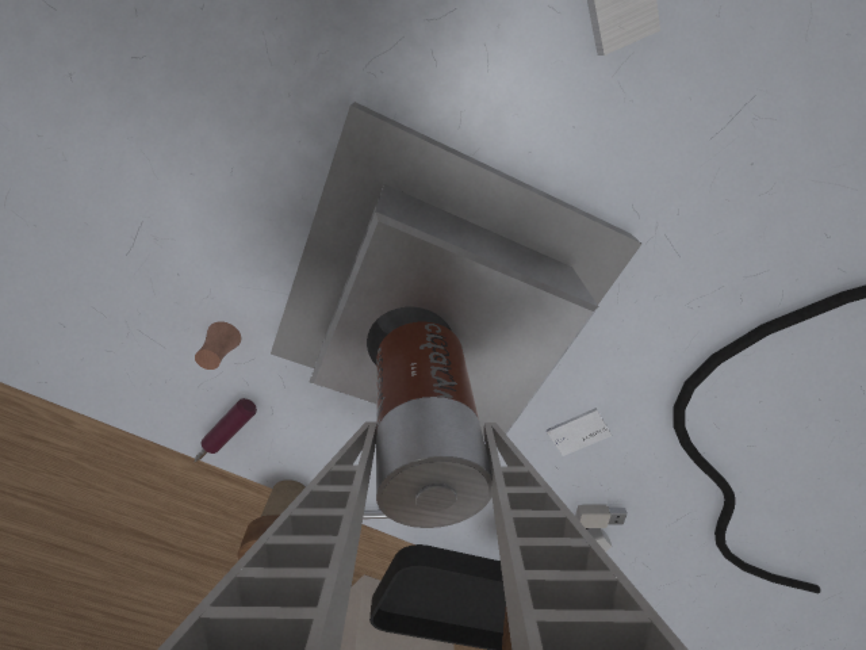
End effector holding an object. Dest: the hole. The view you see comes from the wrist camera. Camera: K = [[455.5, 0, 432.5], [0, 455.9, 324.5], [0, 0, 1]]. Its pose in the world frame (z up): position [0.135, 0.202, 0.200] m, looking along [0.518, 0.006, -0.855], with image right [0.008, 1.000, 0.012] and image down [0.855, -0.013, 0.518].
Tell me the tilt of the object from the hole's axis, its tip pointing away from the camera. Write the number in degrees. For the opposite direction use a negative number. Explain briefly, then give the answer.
Tip at (420, 356)
50 mm back along its center line: (432, 463)
If it were straight, that would be at (418, 454)
The difference has a component of 8.8 px away from the camera
At about 2.39 px/mm, that's 8.8 / 2.39 = 3.7 mm
Its tail end leans asin(3.7 / 50) = 4° that way, so its tip points toward the camera
So: -4

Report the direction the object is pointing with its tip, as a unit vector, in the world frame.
[-0.08, -0.08, -0.99]

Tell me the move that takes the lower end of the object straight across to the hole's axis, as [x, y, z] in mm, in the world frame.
[-2.2, -3.6, 0.0]

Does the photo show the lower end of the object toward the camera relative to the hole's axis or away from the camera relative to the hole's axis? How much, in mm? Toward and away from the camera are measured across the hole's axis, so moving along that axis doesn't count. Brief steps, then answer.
Tip at (420, 356), hole at (410, 345)
Gap along the axis ≈ 4.2 mm
Pushed straight in, it lands at (420, 349)
Its miss has a component of 4.2 px away from the camera
Scale that way ≈ 2.12 px/mm
Offset = 4.2 / 2.12 = 2.0 mm
So: away, 2.0 mm

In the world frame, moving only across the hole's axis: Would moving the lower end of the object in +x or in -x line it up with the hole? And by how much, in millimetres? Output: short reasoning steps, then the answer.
Move right ≈ -3.8 mm, along [0.06, 1.00, 0.00]
Move away from the camera ≈ -2.0 mm, along [1.00, -0.06, 0.00]
x: -3.8 × 0.06 + -2.0 × 1.0 = -2.2 mm
So: -x, 2.2 mm

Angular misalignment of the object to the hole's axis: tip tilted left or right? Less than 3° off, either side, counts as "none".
left

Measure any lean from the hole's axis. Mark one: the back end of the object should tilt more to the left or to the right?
left
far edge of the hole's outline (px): (409, 380)
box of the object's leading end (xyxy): [377, 321, 462, 387]
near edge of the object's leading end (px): (421, 321)
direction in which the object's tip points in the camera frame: [-0.09, -0.58, 0.81]
